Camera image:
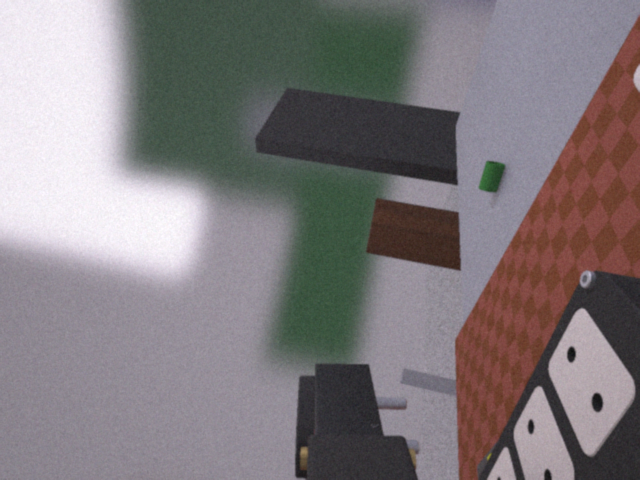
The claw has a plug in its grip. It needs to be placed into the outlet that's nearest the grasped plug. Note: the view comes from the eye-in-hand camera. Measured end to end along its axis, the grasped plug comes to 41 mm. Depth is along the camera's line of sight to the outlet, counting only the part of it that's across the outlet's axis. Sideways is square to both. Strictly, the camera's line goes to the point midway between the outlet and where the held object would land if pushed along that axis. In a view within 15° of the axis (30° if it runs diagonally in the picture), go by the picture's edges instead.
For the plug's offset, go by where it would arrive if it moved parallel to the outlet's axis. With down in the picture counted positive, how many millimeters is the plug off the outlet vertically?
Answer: 1.3 mm
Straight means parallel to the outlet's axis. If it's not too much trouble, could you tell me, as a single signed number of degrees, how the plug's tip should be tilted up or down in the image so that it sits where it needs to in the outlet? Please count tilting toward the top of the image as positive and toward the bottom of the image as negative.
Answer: -11.9°
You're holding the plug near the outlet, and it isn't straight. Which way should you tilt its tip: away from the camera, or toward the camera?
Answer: toward
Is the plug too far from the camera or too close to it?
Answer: Too far from the camera, by 1.3 mm.
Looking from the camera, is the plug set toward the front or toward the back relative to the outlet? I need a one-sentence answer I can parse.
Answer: It is set toward the back.
